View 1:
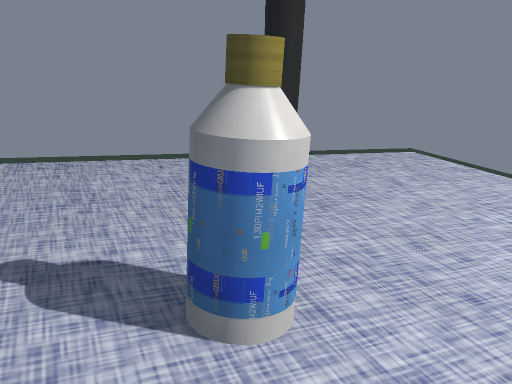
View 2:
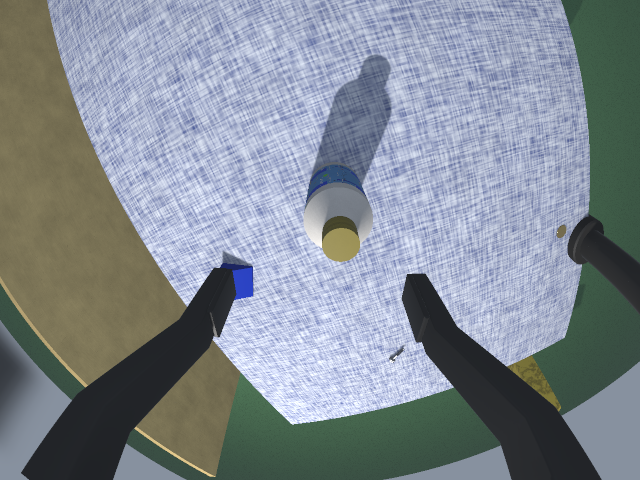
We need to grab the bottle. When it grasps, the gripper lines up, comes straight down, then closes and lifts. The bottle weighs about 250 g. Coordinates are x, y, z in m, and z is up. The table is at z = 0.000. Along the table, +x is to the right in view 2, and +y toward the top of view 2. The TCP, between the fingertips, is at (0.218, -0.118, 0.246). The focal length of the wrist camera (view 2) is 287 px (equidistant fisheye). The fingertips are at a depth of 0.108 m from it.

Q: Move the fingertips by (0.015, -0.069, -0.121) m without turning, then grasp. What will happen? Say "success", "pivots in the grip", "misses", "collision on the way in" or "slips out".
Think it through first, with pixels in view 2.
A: Open fingertips: (300, 266) and (376, 267)
Their height above the table: 0.125 m
Way in: clear.
Between the pads: nothing. They close 0.014 m to the side of it.
Answer: misses

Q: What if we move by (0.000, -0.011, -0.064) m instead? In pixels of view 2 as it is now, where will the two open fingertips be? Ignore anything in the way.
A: (266, 234) and (375, 237)

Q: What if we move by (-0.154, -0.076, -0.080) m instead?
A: (117, 291) and (175, 298)
